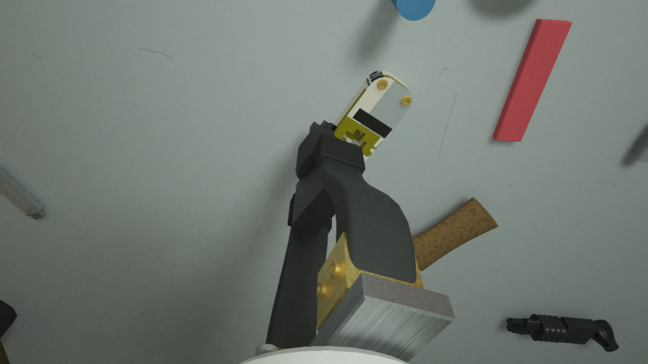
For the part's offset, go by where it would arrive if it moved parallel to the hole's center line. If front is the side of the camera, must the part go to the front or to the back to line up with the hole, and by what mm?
To the back, 11.3 mm.
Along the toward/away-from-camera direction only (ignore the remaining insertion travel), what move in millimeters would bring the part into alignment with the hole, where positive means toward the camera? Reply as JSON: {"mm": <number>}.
{"mm": -11.3}
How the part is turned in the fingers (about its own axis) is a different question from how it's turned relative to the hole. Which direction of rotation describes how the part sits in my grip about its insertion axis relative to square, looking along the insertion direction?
Clockwise
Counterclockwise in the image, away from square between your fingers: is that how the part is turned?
No
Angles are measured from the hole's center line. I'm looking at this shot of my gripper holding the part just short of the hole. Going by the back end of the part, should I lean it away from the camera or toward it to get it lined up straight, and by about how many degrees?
Away from the camera, 2°
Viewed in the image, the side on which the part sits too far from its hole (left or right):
Left
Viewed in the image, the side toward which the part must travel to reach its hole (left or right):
Right
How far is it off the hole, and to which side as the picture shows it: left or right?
20.1 mm to the left
